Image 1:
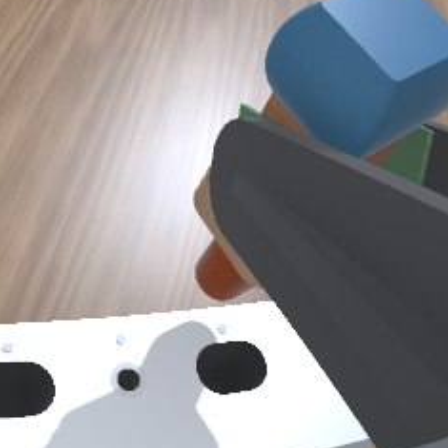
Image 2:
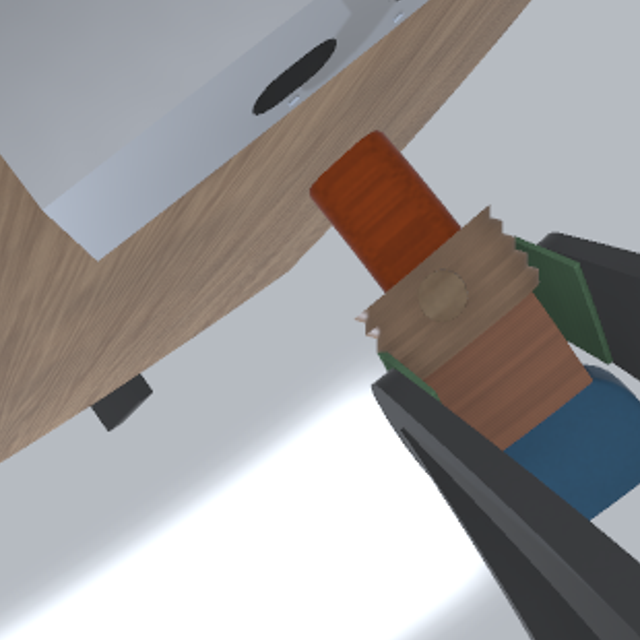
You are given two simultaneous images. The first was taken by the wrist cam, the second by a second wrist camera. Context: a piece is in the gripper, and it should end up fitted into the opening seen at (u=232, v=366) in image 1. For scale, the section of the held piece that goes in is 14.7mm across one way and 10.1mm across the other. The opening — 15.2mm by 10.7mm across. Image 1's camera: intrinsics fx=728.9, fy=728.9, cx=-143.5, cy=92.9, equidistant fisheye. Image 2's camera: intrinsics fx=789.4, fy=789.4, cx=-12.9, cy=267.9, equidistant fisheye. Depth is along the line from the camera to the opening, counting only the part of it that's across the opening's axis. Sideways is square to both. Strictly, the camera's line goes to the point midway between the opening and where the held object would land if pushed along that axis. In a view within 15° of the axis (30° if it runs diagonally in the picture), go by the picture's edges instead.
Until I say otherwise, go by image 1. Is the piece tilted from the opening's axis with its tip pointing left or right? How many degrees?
2° left

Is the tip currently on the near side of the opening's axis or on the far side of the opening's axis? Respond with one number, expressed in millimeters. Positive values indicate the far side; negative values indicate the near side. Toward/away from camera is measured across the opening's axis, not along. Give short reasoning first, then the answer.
Image 1: tip at x=227, y=272, opening at x=232, y=366
Image 2: tip at x=344, y=162, opening at x=295, y=77
Let g be the gap along the axis, d the offset away from image 1's camera, and s the offset to the right in image 1
s ≈ -12.4 mm
In image 1 it looks 11.6 mm out along the axis: 0.57 g + 0.82 d + 0.06 s = 11.6
In image 2 it looks 13.9 mm out along the axis: 0.97 g + 0.09 d - 0.24 s = 13.9
Solving: g = 10.5 mm, d = 7.7 mm
Answer: 7.7

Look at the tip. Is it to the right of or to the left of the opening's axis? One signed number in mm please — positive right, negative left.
-12.4

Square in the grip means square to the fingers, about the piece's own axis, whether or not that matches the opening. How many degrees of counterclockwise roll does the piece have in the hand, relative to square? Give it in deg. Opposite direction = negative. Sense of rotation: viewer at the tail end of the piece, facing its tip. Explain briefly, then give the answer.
Across its tip, its midline runs from x=213, y=252 to x=241, y=293
Square in the fingers, that would run from x=221, y=250 to x=234, y=295
So it's rolled about 20° counterclockwise
Answer: 20

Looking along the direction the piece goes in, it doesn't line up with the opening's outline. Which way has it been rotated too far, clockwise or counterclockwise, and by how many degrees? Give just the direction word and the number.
counterclockwise 20

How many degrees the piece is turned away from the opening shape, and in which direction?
20° counterclockwise

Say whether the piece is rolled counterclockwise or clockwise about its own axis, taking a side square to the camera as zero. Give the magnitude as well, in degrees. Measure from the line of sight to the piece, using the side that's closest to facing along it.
20° clockwise

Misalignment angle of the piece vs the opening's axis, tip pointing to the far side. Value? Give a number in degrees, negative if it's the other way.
1

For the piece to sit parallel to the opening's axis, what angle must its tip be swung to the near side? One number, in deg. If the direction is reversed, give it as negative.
1

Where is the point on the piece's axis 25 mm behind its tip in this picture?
x=287, y=194

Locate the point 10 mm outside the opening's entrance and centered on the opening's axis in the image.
x=254, y=343

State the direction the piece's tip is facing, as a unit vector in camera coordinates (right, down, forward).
[0.00, 0.67, 0.74]

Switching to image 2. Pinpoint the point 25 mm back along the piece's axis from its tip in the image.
x=451, y=297

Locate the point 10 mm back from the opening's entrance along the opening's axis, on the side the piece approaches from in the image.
x=345, y=133

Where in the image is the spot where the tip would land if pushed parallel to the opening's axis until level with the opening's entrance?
x=298, y=108

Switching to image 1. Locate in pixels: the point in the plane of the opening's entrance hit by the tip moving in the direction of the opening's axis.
x=207, y=301

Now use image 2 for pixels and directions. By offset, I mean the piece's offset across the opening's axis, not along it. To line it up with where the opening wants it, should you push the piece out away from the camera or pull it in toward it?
Pull in

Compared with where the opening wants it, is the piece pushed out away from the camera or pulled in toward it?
Pushed out

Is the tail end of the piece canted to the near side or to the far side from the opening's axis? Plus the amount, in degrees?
2° to the near side

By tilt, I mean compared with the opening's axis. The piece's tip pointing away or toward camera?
away
